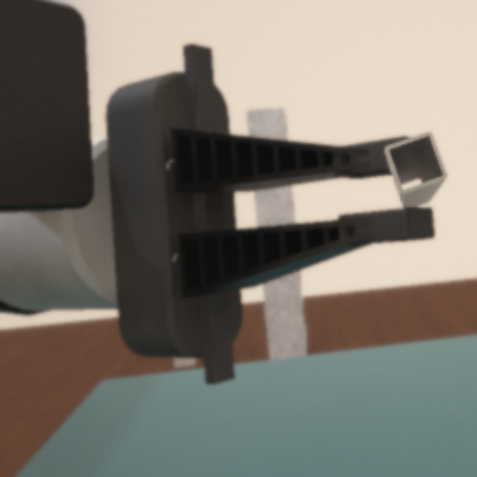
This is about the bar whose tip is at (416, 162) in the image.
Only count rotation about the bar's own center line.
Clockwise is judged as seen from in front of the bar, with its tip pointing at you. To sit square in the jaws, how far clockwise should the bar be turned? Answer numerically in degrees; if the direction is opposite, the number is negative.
15.2
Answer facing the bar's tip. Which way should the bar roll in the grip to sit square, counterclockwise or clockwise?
Clockwise
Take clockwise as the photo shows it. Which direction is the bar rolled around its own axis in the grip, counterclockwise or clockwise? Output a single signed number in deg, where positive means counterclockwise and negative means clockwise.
15.2
